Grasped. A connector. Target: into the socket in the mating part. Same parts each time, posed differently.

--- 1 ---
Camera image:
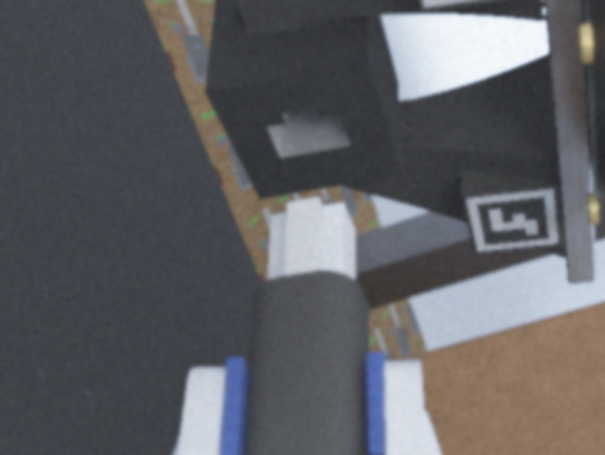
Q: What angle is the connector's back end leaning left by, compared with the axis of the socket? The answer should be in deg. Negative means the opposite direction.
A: 0
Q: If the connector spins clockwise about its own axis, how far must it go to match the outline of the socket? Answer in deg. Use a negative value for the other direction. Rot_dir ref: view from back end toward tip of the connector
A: 1
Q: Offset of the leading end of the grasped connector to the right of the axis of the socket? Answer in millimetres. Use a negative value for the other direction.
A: 1.1
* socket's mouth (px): (309, 136)
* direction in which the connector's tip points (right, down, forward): [-0.03, -0.86, 0.51]

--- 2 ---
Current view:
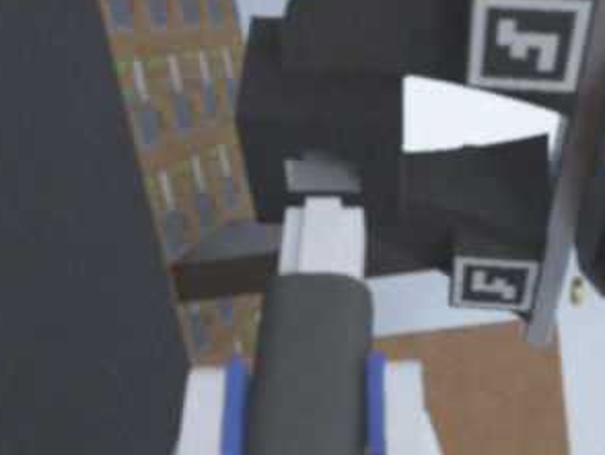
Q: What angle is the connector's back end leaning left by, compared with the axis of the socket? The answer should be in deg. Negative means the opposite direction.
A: 0
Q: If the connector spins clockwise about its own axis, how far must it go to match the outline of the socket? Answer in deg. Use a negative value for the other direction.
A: 1
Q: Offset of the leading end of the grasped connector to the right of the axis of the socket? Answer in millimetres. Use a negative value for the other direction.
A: 1.2
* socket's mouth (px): (323, 176)
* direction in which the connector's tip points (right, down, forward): [0.03, -0.86, 0.51]

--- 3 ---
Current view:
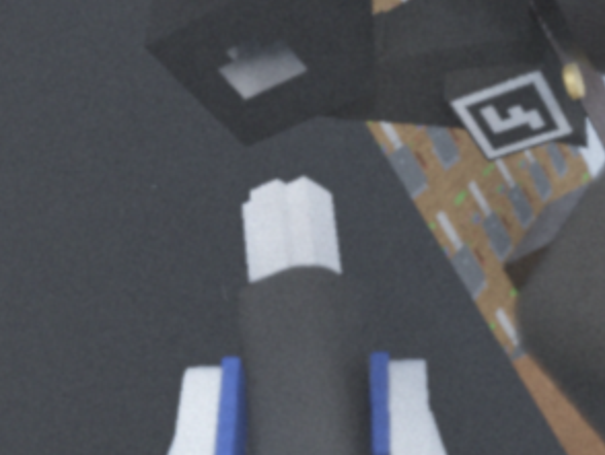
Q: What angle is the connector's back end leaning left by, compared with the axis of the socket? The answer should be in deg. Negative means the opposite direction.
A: -8
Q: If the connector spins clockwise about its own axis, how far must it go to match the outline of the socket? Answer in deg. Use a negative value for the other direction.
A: 3
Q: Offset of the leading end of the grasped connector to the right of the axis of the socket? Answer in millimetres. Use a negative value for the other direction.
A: 4.8
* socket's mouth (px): (262, 69)
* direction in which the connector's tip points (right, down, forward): [-0.13, -0.94, 0.31]

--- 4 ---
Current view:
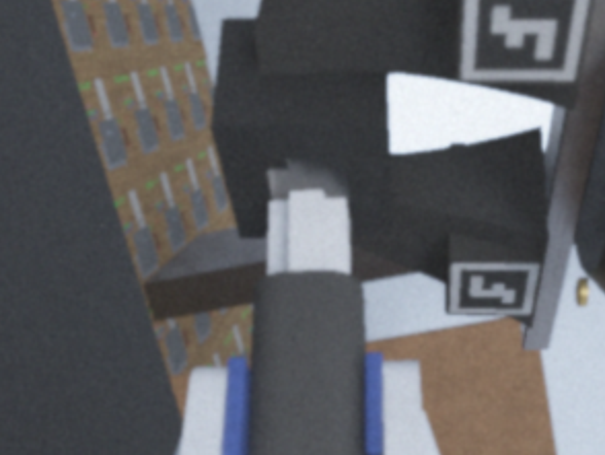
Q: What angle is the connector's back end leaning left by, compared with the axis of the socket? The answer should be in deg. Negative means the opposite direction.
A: -1
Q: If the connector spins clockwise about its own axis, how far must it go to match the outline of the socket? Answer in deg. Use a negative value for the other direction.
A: 0
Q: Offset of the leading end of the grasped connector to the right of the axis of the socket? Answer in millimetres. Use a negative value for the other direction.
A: 0.3
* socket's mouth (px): (308, 184)
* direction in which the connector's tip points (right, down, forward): [-0.04, -0.90, 0.43]

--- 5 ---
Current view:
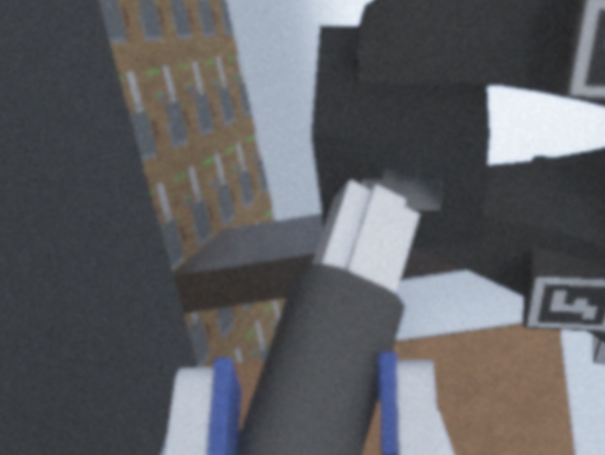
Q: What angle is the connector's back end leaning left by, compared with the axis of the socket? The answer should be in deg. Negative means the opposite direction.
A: 14
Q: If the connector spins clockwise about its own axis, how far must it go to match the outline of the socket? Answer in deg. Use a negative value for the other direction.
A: -28
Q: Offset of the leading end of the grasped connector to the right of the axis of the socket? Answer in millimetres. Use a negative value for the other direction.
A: -3.8
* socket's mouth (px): (402, 195)
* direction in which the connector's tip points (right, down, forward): [0.26, -0.91, 0.32]

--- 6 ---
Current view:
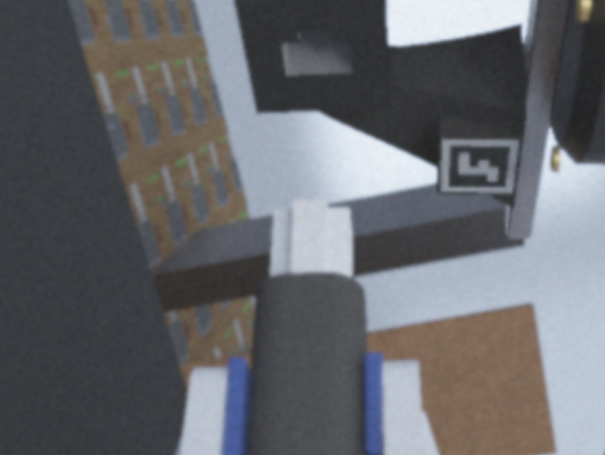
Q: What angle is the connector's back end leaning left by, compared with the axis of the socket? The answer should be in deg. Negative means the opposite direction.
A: 0
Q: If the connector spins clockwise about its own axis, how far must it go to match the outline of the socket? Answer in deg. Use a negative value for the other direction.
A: 0
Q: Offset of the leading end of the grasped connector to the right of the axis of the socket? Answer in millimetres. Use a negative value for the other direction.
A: 0.0
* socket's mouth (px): (317, 58)
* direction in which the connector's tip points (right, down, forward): [-0.03, -0.86, 0.51]
